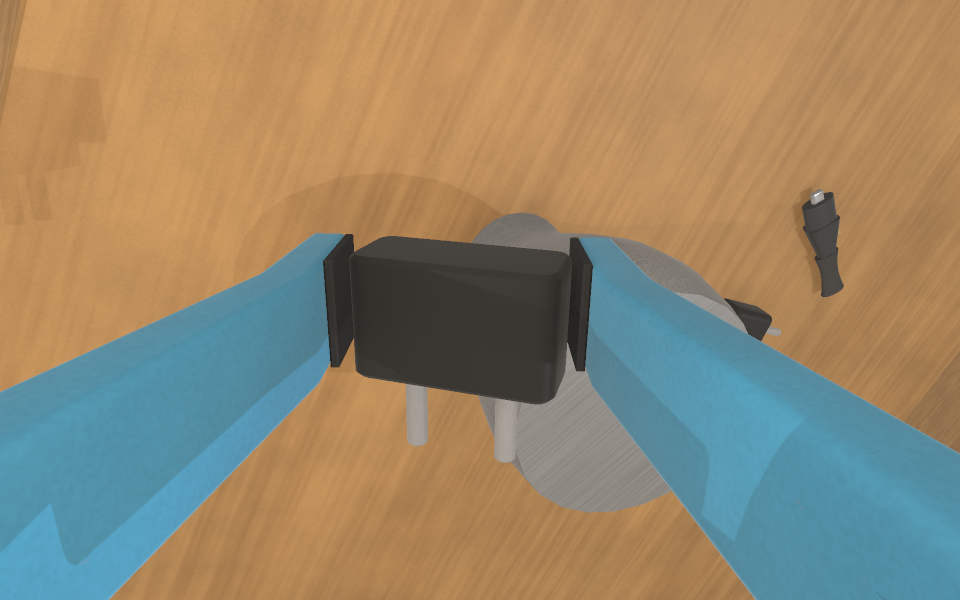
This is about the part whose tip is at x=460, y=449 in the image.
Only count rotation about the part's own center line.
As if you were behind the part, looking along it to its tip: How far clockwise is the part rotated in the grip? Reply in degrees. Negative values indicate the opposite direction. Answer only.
17
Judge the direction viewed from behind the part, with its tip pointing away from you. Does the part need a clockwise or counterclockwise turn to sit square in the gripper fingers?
Counterclockwise
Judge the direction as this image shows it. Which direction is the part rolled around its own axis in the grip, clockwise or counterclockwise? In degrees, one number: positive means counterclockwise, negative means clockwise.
-17
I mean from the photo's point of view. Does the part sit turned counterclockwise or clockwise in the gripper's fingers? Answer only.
Clockwise
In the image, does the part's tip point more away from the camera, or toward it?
Away
